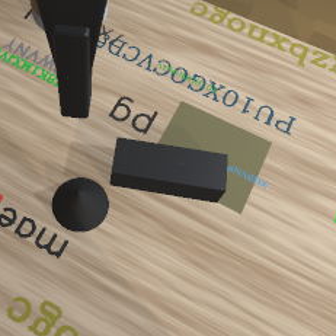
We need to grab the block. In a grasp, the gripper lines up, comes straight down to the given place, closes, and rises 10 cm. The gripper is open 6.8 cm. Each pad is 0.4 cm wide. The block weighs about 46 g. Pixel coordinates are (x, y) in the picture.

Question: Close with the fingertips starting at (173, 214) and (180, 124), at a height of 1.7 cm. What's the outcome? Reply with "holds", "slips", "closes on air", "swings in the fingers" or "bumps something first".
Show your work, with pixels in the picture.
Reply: Way in: clear.
The fingers overlap it by 0.8 cm from their tips.
Width at the pads: 2.6 cm
Once gripped, the pads press on it head-on.
Weight: about 46 g
Center of mass: (167, 170), 0.6 cm horizontally from the middle of where it's gripped
The pads can hold that.
Answer: holds
